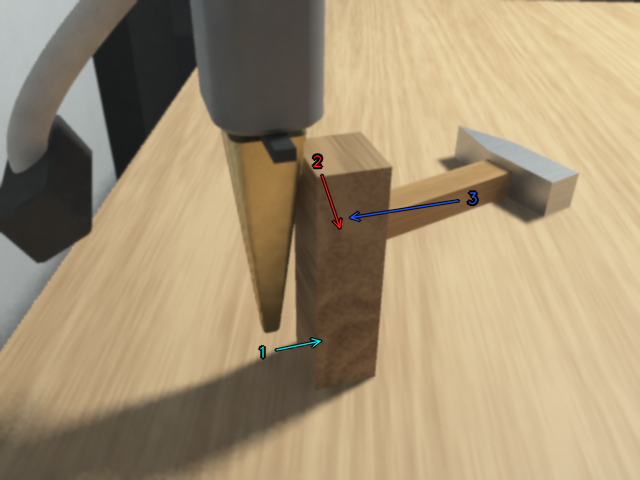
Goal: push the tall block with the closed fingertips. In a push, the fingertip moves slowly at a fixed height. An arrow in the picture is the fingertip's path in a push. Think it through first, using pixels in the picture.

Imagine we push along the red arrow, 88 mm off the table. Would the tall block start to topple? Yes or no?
Center of mass: [337, 267]
Path: [321, 175] to [339, 227]
The push is 88 mm up, and the edge of the base is 21 mm past the center of mass.
Tipping takes table friction over about 0.2, and most tables have more.
Answer: Yes
